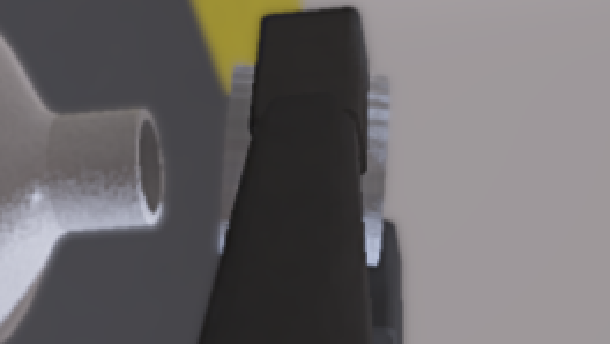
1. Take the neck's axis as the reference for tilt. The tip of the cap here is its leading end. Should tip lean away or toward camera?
away

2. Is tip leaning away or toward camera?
toward

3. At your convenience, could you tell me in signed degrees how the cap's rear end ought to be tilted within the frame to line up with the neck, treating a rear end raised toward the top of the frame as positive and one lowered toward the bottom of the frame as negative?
+9°

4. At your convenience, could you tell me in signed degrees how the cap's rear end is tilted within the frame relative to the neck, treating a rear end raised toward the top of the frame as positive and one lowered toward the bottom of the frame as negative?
-9°

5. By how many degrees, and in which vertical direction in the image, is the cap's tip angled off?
9° up

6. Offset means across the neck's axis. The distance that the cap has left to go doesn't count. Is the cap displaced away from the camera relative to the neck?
No
